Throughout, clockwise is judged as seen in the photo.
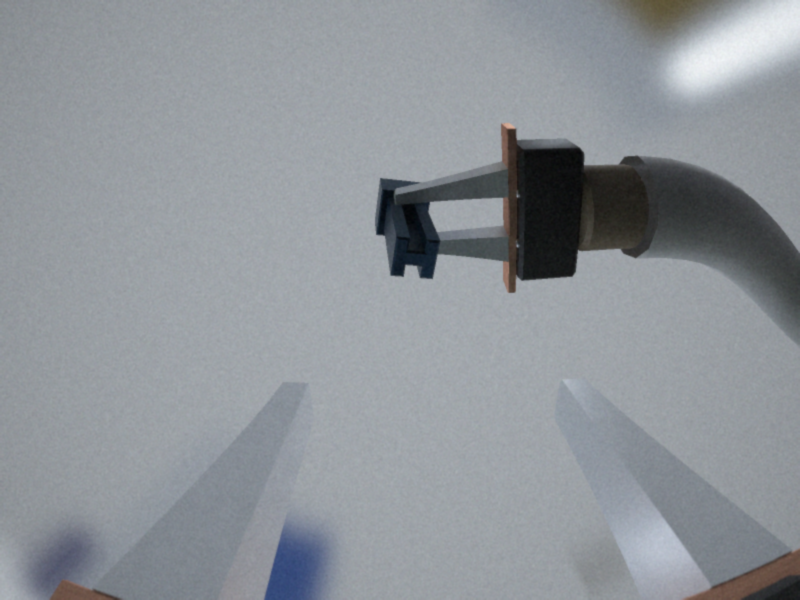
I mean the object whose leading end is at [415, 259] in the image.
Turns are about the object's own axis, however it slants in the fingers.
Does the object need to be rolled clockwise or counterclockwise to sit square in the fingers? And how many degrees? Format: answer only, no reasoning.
15° counterclockwise
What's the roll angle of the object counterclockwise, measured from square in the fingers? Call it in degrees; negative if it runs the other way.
-15
